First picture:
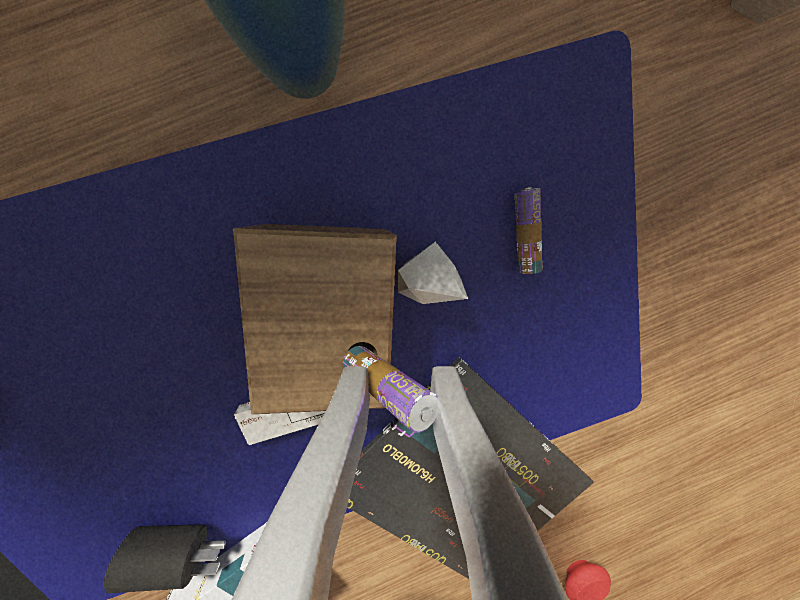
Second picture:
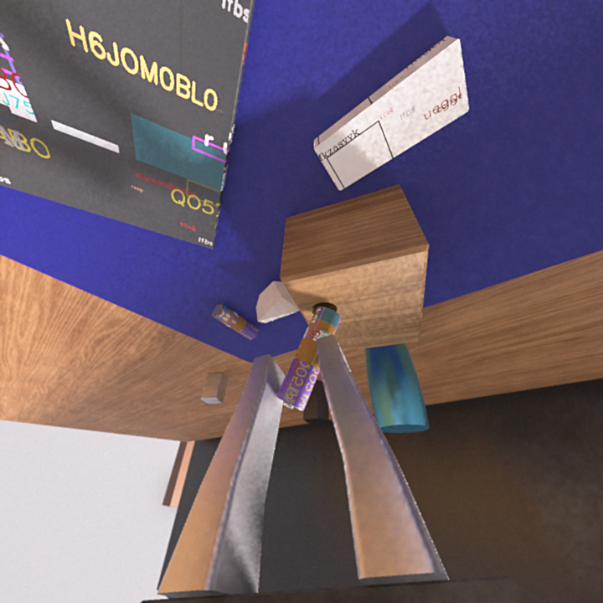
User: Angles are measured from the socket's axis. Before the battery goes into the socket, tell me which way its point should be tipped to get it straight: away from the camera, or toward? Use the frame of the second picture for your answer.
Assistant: Away
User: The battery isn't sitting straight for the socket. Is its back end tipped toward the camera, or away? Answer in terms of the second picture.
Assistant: Away
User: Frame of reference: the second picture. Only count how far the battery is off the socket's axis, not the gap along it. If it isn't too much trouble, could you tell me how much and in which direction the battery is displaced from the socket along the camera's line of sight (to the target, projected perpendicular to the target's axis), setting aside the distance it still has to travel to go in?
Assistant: 1 mm toward the camera
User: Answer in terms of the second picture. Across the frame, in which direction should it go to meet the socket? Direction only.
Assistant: left
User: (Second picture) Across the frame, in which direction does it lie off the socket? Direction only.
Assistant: right
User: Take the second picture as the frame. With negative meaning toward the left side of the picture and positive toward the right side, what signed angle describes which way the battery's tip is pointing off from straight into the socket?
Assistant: +25°
